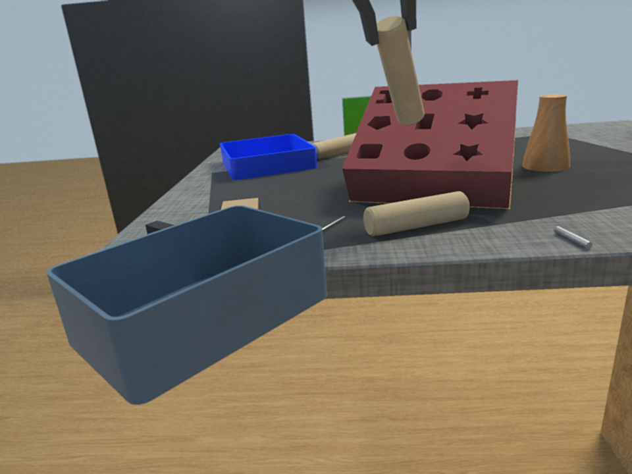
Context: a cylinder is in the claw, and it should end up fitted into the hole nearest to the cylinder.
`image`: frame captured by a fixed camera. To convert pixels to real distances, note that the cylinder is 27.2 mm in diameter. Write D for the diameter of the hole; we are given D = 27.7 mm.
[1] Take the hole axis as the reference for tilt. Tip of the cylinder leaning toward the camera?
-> No

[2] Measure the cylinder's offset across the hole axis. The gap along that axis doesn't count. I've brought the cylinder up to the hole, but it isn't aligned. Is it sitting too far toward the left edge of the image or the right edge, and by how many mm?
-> The left edge, 2.6 mm

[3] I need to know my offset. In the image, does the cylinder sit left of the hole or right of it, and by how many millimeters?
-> Left of it, 2.6 mm

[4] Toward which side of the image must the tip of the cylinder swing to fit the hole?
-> Left

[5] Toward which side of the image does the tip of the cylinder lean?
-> Right

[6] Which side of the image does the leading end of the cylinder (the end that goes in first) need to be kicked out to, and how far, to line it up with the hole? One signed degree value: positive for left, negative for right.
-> 6°
